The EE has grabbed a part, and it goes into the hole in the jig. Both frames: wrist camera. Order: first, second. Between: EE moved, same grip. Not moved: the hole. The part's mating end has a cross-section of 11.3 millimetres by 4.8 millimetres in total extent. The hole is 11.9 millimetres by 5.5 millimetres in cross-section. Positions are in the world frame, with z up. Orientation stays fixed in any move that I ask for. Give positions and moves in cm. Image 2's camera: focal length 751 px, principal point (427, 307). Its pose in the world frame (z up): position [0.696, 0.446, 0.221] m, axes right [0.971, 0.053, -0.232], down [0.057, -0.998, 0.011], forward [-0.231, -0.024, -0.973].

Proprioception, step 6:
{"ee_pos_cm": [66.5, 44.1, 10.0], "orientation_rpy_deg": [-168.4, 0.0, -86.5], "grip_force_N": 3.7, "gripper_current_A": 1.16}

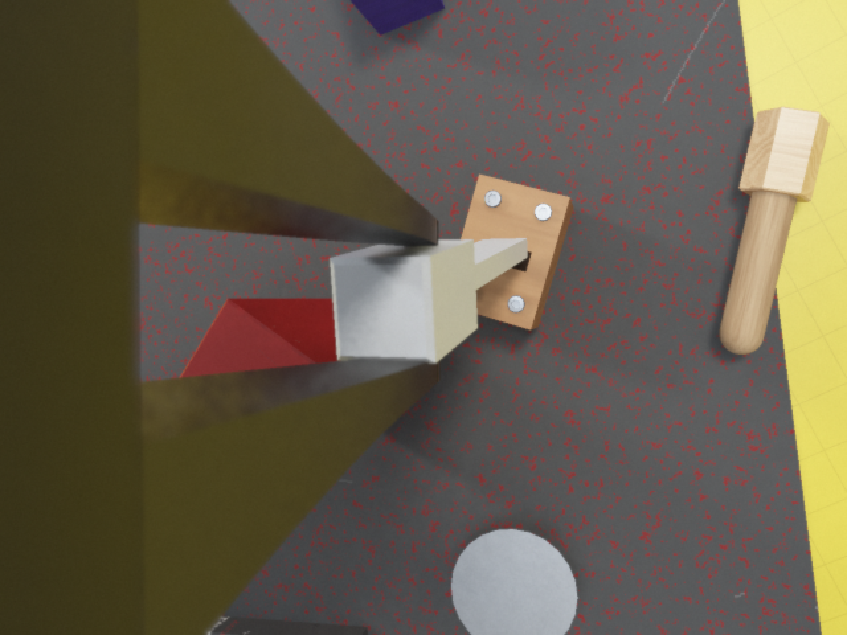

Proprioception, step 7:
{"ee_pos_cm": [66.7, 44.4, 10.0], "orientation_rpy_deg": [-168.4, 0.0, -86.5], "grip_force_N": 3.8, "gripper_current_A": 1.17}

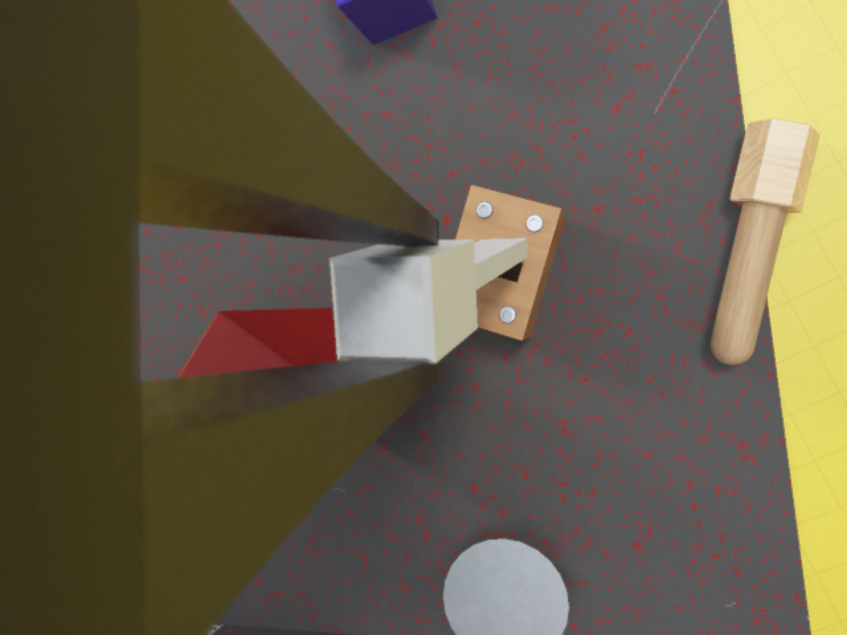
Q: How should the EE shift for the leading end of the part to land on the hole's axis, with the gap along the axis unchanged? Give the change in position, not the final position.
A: [-0.2, -0.5, 0.0]
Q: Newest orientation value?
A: [-168.4, 0.0, -86.5]
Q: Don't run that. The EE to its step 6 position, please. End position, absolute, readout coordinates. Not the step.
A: [66.5, 44.1, 10.0]
